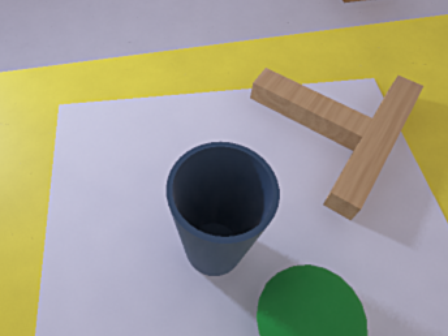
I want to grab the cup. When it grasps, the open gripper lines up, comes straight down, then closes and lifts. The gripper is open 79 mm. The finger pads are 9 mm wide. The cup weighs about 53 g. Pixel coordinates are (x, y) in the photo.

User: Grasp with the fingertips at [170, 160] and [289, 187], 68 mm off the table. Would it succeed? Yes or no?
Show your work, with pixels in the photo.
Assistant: Way in: clear.
The fingers overlap it by 31 mm from their tips.
They meet a corner or a slope.
That's too steep for friction to hold.
Answer: No
